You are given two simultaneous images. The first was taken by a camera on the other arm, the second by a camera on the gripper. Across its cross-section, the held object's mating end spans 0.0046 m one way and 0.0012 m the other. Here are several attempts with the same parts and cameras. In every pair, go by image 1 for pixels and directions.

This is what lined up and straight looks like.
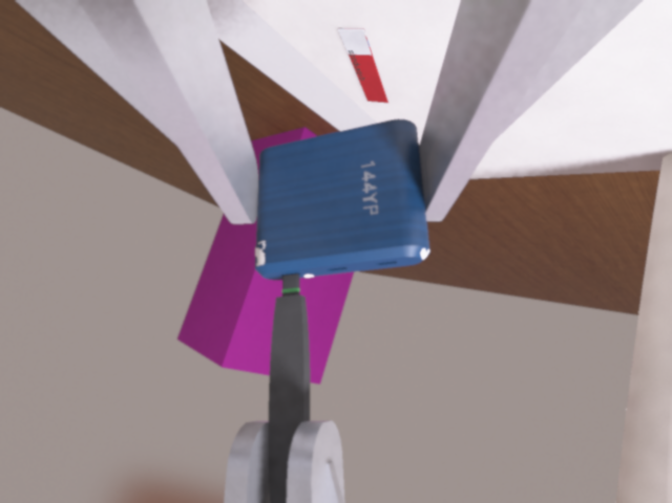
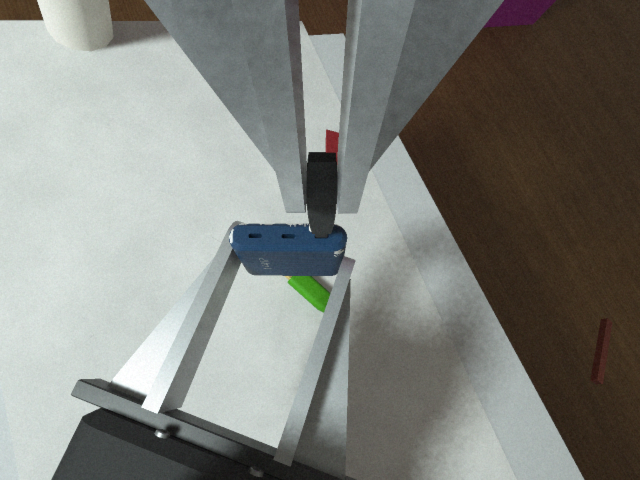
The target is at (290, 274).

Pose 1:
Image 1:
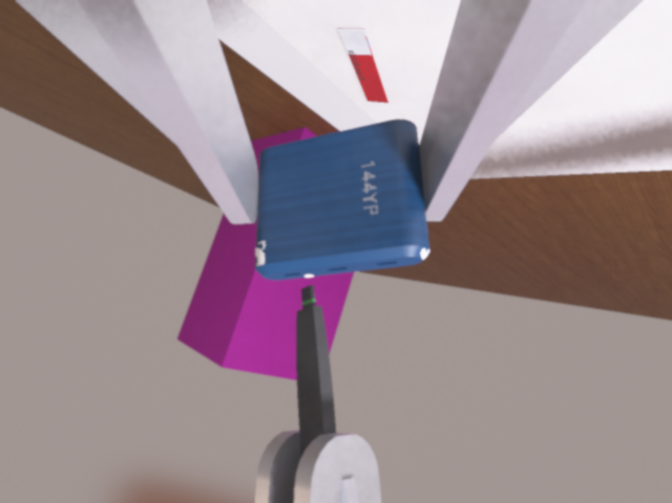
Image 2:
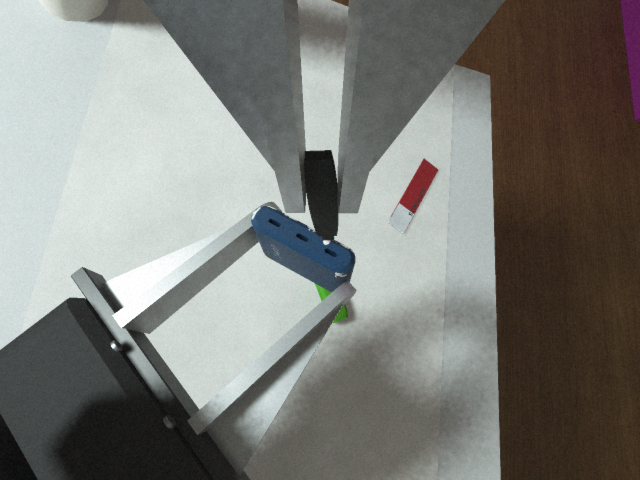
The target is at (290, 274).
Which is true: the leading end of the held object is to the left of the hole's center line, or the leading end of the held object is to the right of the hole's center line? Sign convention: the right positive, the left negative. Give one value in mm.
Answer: 4.1

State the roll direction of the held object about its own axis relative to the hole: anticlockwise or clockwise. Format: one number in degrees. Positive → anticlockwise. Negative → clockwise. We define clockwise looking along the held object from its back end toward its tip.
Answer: 29.1

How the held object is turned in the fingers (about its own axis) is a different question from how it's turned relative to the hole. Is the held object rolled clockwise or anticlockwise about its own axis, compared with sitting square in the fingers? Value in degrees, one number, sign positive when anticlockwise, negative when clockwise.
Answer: 0.0

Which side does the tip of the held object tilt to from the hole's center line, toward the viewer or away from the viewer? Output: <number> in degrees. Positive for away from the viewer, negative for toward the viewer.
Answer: 2.0

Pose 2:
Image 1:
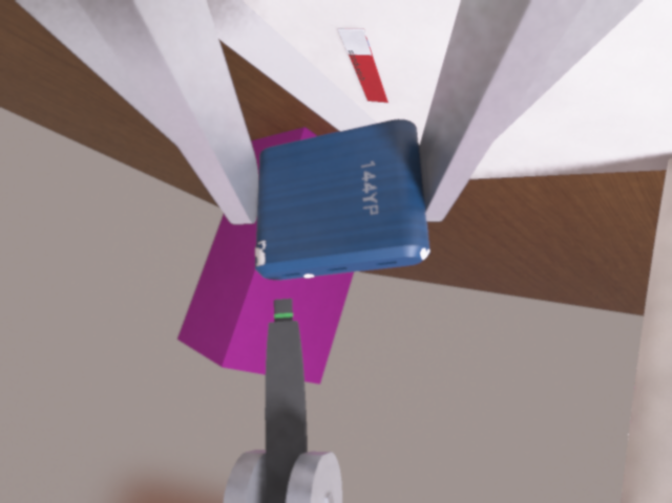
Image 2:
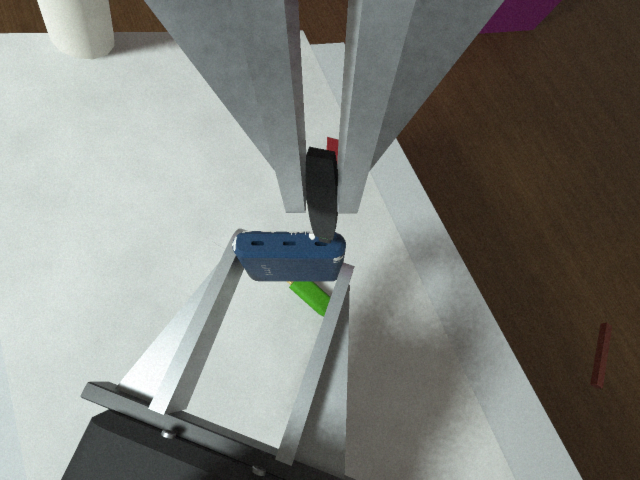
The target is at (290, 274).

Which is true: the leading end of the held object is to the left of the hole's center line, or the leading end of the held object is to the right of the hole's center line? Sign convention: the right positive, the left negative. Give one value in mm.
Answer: -1.9

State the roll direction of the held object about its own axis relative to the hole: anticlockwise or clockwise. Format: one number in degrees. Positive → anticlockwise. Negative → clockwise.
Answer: -14.0

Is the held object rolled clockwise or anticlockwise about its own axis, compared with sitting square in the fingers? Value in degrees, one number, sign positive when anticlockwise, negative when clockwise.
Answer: -14.0

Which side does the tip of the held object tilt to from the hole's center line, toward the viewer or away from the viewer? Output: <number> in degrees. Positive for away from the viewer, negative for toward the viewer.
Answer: -1.8

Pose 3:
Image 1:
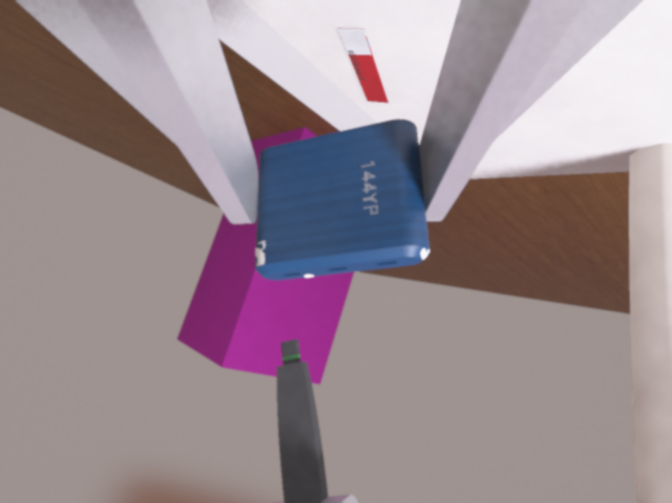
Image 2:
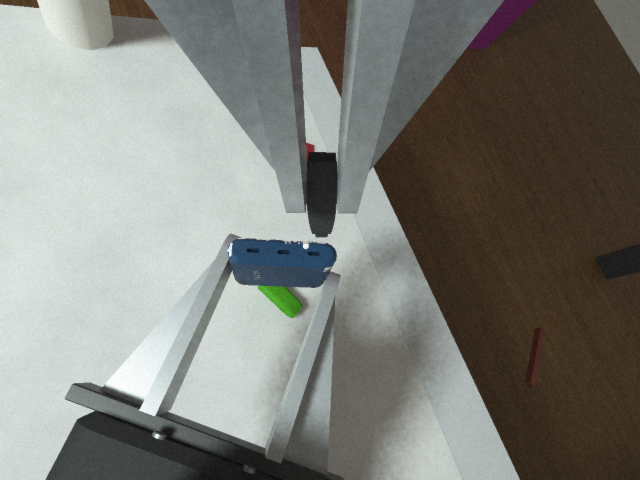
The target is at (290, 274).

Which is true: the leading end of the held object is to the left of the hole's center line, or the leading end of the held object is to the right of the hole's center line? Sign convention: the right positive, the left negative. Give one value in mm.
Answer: -0.2

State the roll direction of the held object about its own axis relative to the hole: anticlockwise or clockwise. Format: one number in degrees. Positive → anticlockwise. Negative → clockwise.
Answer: 0.0

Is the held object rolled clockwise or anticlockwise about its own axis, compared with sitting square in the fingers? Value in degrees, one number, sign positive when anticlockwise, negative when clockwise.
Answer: 0.0

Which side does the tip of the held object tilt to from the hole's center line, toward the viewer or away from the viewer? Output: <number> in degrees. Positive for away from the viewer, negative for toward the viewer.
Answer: 3.4

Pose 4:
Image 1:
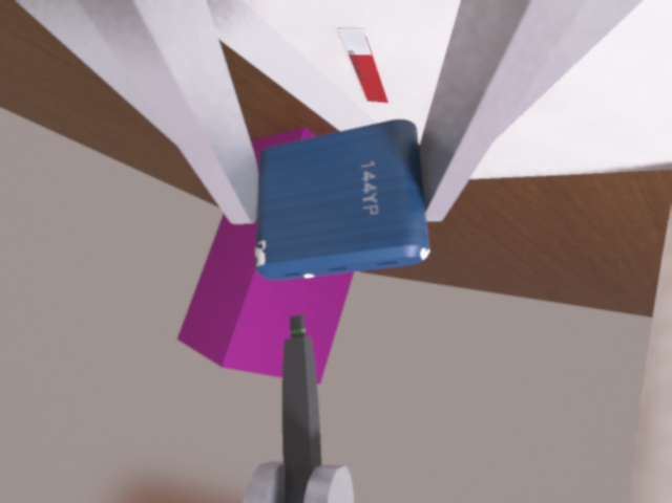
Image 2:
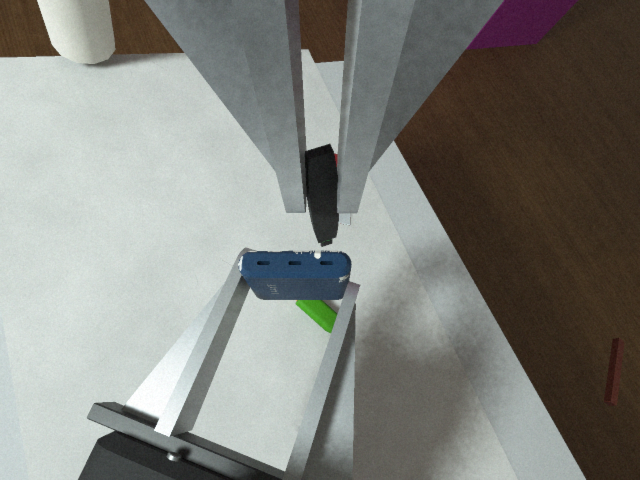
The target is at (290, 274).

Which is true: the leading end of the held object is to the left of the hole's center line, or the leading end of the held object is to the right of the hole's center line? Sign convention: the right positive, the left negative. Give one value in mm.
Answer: 1.6

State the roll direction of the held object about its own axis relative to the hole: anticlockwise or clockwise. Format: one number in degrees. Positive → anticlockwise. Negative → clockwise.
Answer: 19.6

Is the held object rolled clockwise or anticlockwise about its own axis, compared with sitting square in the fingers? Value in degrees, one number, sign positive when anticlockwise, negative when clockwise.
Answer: 19.5

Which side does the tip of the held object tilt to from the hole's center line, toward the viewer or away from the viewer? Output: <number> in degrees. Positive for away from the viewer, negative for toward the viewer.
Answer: -1.8
